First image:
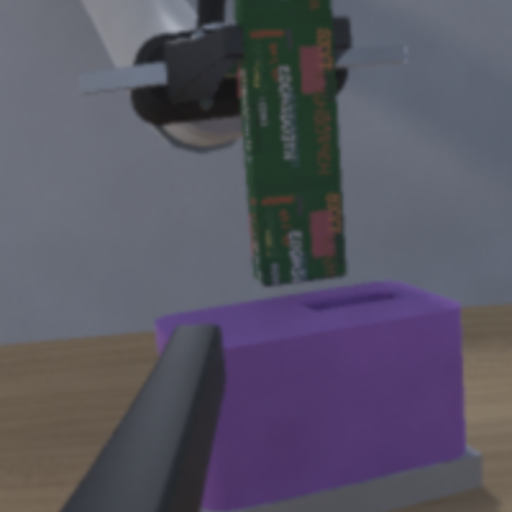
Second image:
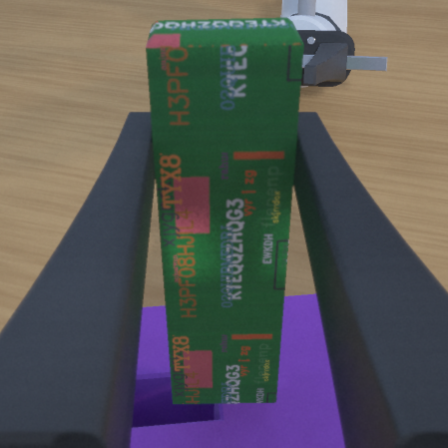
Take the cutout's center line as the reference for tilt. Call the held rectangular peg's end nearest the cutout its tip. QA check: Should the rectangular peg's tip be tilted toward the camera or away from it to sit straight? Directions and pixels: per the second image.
The tip should be tilted 2° away from the camera.

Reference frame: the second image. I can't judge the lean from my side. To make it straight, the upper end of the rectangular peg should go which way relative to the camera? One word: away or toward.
toward

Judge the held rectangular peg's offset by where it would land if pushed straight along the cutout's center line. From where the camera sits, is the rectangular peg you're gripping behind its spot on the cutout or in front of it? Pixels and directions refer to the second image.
In front

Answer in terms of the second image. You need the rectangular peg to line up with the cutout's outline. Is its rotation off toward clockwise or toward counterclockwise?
It's off toward clockwise.

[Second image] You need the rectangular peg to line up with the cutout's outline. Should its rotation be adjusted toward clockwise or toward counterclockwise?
It should be adjusted toward counterclockwise.

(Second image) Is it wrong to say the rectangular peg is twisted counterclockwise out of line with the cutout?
Yes

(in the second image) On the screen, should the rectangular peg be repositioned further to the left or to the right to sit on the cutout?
It should be repositioned further to the left.

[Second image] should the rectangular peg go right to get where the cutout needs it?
no
